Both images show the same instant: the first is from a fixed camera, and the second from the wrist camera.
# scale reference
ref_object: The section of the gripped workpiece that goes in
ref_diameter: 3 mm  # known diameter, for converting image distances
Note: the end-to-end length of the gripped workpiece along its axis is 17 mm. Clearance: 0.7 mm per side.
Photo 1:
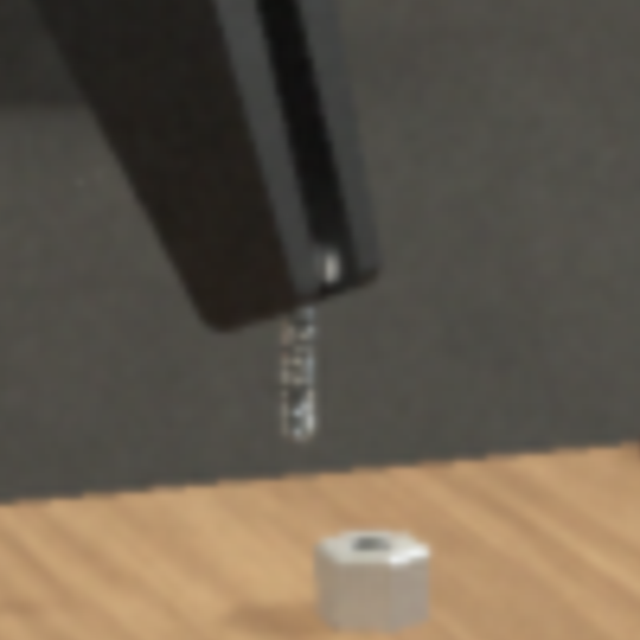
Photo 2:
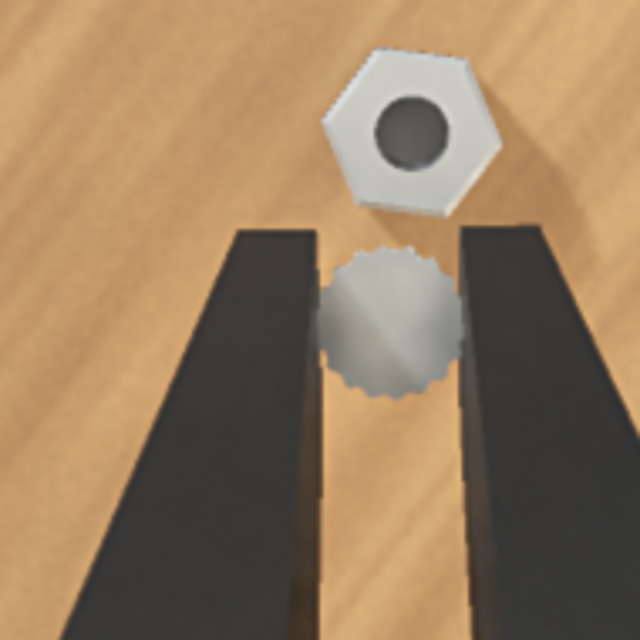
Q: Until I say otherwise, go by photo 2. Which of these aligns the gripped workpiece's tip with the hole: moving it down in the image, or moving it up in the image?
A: up

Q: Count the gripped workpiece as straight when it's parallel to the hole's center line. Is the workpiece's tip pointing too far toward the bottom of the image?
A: Yes

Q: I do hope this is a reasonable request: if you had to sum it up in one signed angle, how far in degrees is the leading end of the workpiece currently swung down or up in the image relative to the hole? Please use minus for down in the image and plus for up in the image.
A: -3°
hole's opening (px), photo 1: [370, 544]
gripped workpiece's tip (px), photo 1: [297, 434]
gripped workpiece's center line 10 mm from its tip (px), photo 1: [299, 329]
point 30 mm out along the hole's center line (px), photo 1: [361, 222]
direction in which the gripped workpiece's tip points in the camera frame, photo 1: [0.00, 0.99, 0.11]
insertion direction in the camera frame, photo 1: [0.04, 1.00, 0.08]
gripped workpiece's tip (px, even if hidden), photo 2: [389, 301]
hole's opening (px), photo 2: [412, 133]
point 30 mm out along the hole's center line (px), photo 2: [420, 161]
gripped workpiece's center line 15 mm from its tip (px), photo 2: [390, 320]
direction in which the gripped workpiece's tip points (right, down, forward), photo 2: [0.00, -0.12, 0.99]
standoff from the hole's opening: 9 mm
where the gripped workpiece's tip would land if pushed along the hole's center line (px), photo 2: [389, 284]
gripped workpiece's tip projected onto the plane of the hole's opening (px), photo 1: [300, 526]
